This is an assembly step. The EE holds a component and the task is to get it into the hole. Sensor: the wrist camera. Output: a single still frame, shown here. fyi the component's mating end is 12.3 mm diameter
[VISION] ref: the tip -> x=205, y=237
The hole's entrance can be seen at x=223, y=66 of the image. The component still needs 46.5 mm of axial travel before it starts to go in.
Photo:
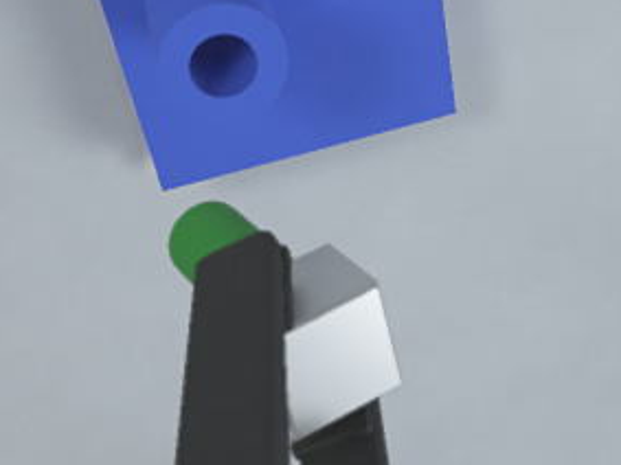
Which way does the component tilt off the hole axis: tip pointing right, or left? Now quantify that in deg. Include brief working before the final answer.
Tip at x=205, y=237
30 mm back along its center line: x=295, y=323
If it were straight, that would be at x=231, y=370
The difference has a component of 73.2 px right
At about 8.02 px/mm, that's 73.2 / 8.02 = 9.1 mm
Its rear end leans asin(9.1 / 30) = 18° that way, so its tip points left
Answer: 18 deg left

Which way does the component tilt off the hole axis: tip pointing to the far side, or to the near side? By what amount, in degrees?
7 deg to the far side

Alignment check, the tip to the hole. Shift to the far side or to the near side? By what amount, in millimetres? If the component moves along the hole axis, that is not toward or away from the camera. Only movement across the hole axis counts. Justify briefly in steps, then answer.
Tip at x=205, y=237, hole at x=223, y=66
Gap along the axis ≈ 46.5 mm
Pushed straight in, it lands at x=177, y=97
Its miss has a component of 19.4 px to the far side
Scale that way ≈ 5.01 px/mm
Offset = 19.4 / 5.01 = 3.9 mm
Answer: 3.9 mm to the near side

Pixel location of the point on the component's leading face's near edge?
x=195, y=208

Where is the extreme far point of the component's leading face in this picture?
x=213, y=266

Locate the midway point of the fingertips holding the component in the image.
x=289, y=314

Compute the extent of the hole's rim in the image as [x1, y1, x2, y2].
[189, 34, 257, 97]
